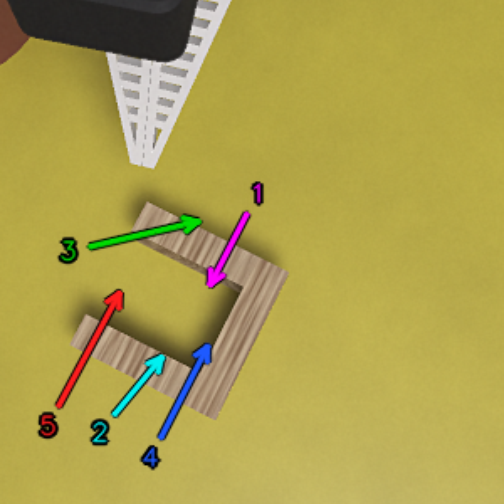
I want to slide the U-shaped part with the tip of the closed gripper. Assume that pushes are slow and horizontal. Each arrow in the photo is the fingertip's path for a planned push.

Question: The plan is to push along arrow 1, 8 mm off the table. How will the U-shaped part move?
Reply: It slides along with almost no turn.
